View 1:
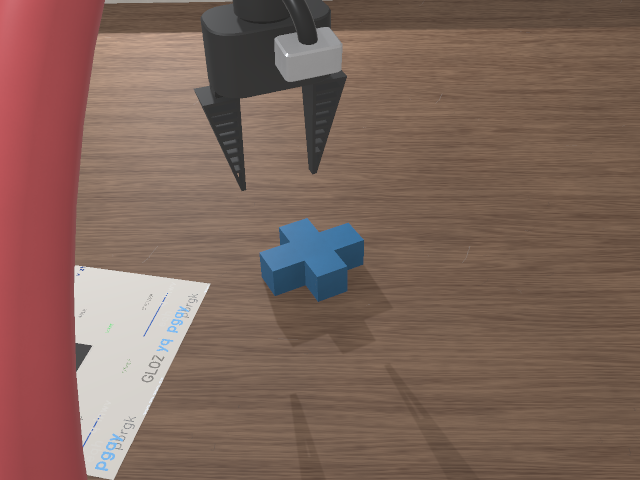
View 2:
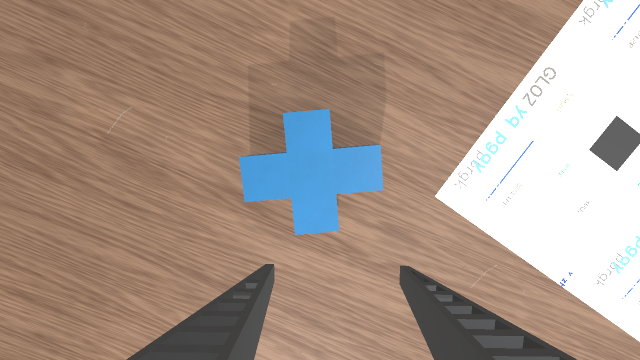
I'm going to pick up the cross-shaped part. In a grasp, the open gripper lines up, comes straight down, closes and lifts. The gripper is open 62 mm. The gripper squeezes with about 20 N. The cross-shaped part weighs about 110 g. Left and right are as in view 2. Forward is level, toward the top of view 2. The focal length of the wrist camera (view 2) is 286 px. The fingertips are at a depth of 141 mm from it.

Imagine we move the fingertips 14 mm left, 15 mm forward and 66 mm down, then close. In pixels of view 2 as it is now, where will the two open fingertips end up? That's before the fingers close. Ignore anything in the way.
(267, 210) and (354, 211)

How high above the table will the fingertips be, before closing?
11 mm

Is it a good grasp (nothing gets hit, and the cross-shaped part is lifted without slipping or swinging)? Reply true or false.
true

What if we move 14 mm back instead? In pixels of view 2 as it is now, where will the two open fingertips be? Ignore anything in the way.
(274, 300) and (398, 301)

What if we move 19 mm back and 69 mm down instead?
(289, 255) and (372, 256)

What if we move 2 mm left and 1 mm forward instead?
(271, 270) and (396, 271)

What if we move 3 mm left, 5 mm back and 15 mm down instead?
(272, 269) and (385, 270)
